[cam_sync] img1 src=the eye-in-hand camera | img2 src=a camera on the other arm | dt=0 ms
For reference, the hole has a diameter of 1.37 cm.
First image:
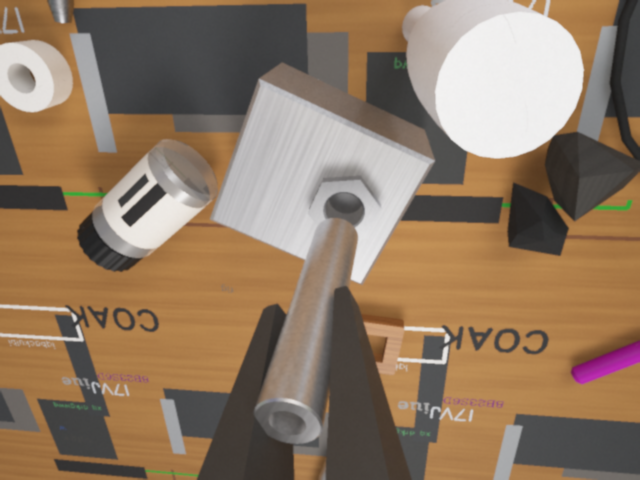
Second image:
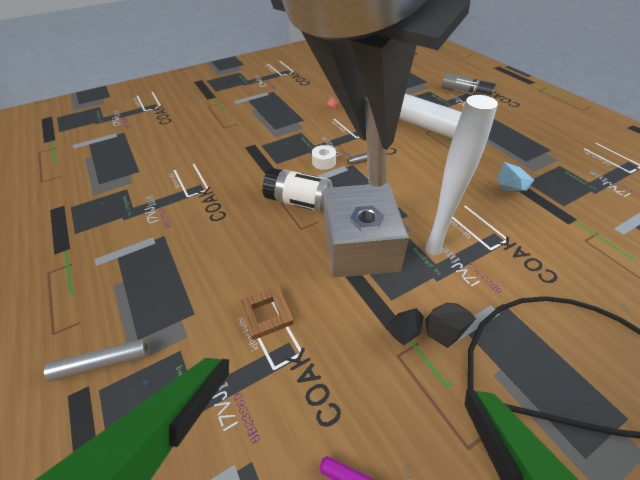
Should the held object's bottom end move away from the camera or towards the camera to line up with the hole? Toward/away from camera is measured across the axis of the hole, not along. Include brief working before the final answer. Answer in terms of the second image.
The second image: tip at (377, 180), hole at (367, 216)
The first image: tip at (336, 237), hole at (344, 211)
Let g be the gap along the axis, d the offset away from the second image's camera, and s the offset to the right in the second image
s ≈ 4.6 mm
In the second image it looks 26.1 mm out along the axis: 0.72 g + 0.69 d - 0.01 s = 26.1
In the first image it looks 7.8 mm out along the axis: 0.41 g - 0.48 d - 0.77 s = 7.8
Solving: g = 32.4 mm, d = 4.1 mm
Answer: Towards
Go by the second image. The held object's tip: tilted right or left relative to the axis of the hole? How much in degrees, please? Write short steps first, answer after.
Tip at (377, 180)
30 mm back along its center line: (376, 144)
If it were straight, that would be at (382, 144)
The difference has a component of 5.3 px left
At about 1.53 px/mm, that's 5.3 / 1.53 = 3.5 mm
Its tail end leans asin(3.5 / 30) = 7° that way, so its tip points right
Answer: Right, 7°
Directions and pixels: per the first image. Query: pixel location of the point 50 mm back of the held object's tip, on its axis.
(301, 369)
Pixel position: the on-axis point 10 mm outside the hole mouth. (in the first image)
(342, 223)
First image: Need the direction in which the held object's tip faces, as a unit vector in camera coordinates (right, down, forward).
[0.17, -0.55, 0.82]
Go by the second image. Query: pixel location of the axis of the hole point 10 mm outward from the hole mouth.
(368, 206)
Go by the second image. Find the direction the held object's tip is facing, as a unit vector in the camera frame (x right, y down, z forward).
[0.14, 0.67, 0.73]
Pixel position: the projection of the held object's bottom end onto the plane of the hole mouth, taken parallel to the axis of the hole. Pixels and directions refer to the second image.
(373, 213)
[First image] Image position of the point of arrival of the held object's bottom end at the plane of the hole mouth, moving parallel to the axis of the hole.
(343, 195)
